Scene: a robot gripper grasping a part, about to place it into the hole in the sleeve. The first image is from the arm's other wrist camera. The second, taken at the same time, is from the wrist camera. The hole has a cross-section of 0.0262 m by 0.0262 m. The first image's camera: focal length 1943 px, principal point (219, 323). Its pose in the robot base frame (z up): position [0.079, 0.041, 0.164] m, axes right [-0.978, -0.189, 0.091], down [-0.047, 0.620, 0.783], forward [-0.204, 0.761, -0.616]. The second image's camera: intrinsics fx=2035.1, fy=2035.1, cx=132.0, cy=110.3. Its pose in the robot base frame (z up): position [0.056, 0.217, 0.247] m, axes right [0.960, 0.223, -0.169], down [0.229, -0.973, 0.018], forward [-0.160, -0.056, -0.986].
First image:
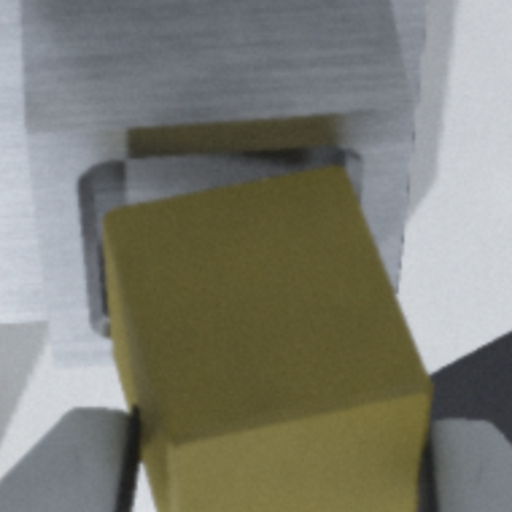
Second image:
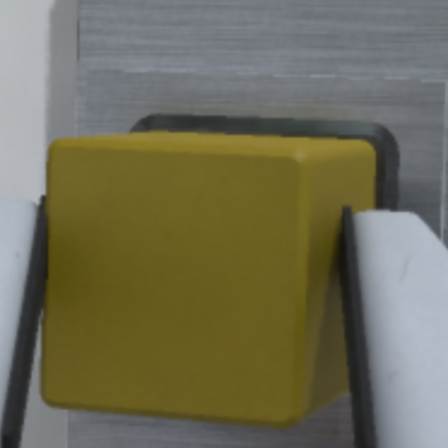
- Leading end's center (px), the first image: (224, 262)
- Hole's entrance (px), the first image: (221, 247)
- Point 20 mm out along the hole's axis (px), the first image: (239, 399)
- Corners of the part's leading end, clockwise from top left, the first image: (107, 208), (337, 163), (328, 310), (118, 354)
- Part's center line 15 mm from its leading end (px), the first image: (261, 372)
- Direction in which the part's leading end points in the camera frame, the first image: [-0.25, -0.76, 0.60]
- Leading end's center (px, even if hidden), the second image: (254, 256)
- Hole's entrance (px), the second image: (257, 254)
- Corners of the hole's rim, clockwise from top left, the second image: (140, 127), (385, 136), (377, 383), (132, 369)
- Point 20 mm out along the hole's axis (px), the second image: (235, 272)
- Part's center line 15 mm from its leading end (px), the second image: (214, 268)
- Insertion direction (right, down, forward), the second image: [0.17, -0.02, 0.99]
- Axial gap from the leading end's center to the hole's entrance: 2 mm
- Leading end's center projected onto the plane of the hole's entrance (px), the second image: (256, 254)
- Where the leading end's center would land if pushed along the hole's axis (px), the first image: (222, 247)
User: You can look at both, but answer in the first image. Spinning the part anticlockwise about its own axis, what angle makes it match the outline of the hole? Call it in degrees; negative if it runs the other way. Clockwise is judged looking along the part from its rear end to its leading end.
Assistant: 0
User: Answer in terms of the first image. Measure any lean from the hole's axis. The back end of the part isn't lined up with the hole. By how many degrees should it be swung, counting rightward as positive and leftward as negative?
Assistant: -9°
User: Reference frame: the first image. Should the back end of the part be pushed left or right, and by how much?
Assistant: Left, 9°
